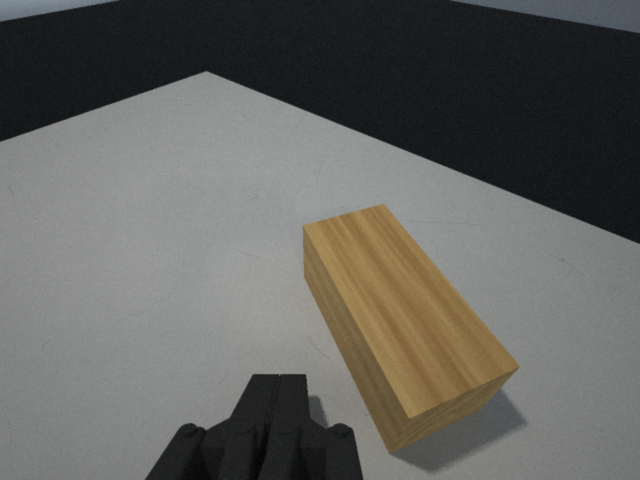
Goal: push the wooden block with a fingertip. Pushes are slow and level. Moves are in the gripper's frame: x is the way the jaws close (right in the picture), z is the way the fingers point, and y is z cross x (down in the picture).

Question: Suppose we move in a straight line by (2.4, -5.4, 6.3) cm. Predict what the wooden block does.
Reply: It slides, and turns clockwise by about 15° (seen from above).

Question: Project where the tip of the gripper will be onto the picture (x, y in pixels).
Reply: (334, 241)

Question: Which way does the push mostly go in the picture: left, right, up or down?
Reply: up

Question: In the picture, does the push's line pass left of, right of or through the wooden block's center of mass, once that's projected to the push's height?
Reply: Left of it
